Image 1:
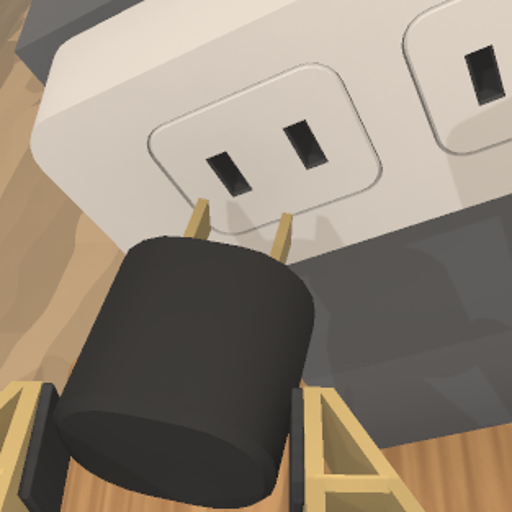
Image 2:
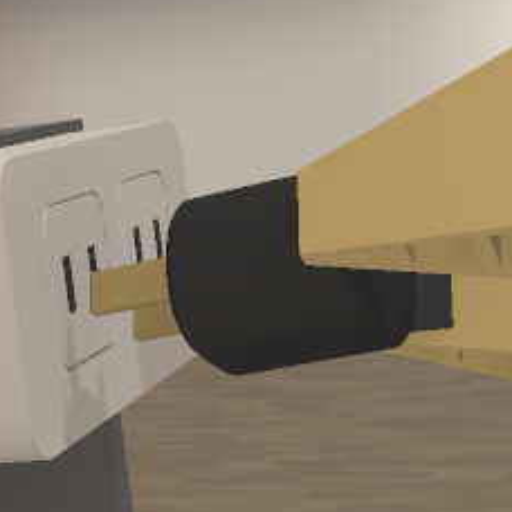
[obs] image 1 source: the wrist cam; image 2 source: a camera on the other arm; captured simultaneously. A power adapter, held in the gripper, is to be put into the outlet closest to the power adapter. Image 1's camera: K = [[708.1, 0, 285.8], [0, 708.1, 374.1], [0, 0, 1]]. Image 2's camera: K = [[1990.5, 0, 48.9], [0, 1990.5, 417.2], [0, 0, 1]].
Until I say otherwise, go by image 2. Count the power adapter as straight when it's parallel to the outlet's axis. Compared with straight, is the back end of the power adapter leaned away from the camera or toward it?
Toward the camera

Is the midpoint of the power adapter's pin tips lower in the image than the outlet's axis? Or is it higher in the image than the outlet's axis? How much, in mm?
4.8 mm lower

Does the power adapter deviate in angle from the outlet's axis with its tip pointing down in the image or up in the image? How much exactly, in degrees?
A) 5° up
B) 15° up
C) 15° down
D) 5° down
D

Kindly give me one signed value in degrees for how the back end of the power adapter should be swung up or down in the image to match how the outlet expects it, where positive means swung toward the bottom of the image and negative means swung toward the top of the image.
+5°

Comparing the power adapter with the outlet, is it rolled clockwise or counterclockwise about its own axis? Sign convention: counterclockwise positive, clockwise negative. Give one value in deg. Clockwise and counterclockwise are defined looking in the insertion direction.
-28

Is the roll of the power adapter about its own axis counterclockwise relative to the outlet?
no

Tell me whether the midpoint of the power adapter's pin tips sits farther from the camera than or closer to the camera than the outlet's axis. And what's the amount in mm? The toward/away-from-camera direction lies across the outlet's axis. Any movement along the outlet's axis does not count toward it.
5.0 mm closer

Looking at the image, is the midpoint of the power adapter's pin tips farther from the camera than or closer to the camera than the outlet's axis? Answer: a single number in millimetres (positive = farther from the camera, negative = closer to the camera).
-5.0

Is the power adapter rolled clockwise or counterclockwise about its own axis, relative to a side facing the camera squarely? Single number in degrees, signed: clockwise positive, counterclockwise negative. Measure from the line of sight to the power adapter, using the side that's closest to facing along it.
+23

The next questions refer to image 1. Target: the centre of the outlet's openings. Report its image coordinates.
(267, 160)

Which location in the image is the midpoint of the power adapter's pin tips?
(246, 219)

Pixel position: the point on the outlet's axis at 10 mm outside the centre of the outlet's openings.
(265, 209)

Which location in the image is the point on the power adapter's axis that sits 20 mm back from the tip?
(211, 322)

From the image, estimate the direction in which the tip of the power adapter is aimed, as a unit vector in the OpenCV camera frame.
[0.21, -0.81, 0.55]

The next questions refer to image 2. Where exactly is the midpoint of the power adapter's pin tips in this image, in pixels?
(113, 308)

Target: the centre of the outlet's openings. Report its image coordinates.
(82, 278)

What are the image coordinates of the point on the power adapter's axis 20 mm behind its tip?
(236, 283)

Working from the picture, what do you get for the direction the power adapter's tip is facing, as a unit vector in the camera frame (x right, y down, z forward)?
[-0.86, 0.15, 0.50]

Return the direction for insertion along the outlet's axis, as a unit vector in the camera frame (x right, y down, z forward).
[-0.94, 0.07, 0.33]

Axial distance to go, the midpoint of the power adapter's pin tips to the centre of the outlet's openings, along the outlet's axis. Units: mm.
5.9 mm

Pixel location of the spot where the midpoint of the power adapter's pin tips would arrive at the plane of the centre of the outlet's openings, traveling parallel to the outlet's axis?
(75, 311)

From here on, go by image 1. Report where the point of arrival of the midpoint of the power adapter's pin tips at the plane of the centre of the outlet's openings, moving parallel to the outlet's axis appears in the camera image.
(247, 192)

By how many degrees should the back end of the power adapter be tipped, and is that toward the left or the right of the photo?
12°, toward the right.

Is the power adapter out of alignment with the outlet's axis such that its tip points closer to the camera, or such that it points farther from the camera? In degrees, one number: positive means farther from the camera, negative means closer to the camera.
+1
